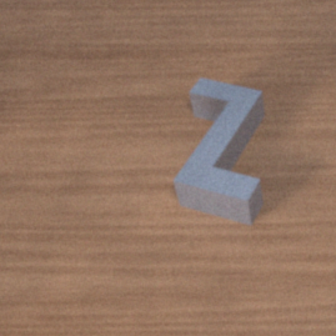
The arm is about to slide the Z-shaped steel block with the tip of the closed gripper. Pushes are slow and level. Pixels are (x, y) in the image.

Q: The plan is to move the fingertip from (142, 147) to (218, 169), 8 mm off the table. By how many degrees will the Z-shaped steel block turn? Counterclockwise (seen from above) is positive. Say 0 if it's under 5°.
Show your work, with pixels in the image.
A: In the image, it goes mostly right.
The center of mass is at (223, 144).
The push's line passes below the center of mass.
Pushing right, below the center of mass, turns it counterclockwise.
Answer: 19
